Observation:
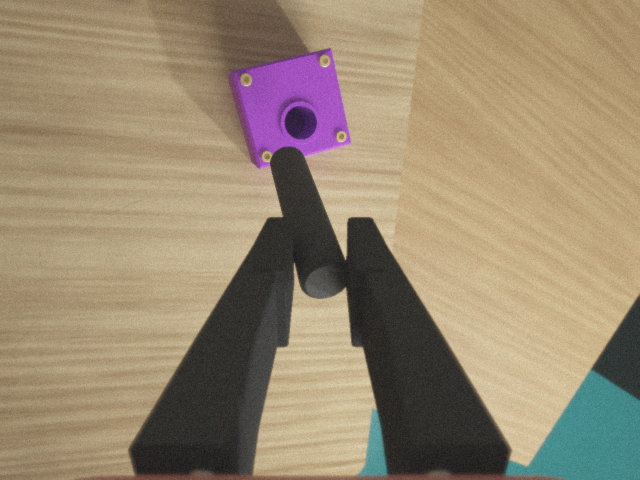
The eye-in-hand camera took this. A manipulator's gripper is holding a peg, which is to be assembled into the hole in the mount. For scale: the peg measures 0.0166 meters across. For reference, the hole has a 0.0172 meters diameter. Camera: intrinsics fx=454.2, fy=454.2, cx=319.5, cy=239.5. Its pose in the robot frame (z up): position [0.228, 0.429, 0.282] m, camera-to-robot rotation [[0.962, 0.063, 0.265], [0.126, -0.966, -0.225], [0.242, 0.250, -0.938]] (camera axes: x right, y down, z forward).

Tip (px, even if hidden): (287, 161)
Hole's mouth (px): (300, 122)
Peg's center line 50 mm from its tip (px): (305, 218)
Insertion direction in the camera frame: [-0.24, -0.25, 0.94]
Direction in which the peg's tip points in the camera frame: [-0.20, -0.57, 0.79]
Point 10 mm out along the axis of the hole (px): (304, 122)

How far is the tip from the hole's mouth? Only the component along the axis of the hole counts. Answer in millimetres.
Unclear from nearly end-on: about 10 to 35 mm. A side view would help.
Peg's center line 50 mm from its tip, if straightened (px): (311, 173)
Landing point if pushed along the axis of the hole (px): (278, 157)

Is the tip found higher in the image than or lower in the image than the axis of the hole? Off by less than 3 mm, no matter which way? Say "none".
Lower

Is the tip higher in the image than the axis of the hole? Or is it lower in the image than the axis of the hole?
Lower

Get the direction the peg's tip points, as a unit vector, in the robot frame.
[-0.02, 0.35, -0.94]

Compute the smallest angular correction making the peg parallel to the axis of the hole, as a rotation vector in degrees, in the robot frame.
[-21, -1, 0]

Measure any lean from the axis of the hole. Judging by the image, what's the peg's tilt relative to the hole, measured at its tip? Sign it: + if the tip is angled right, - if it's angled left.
1.7°

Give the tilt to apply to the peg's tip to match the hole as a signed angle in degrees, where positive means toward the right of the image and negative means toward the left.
-1.7°

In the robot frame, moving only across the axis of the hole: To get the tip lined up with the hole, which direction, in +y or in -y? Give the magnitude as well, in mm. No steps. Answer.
+y, 18.7 mm

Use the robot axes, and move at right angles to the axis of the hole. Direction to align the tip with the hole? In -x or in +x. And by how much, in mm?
+x, 9.8 mm

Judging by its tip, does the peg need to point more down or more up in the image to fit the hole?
down

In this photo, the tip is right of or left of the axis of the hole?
Left

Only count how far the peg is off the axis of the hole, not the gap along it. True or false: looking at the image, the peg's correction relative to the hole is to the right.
True
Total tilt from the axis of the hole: 20.5 degrees
